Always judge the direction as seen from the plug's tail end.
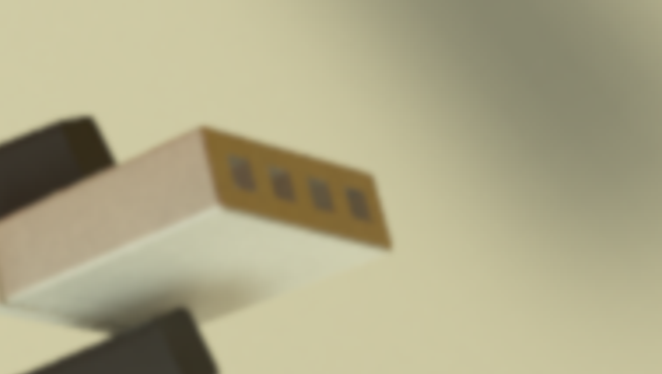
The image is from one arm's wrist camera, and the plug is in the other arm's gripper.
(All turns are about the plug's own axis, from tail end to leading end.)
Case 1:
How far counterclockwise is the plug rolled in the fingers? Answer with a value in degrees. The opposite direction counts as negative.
22
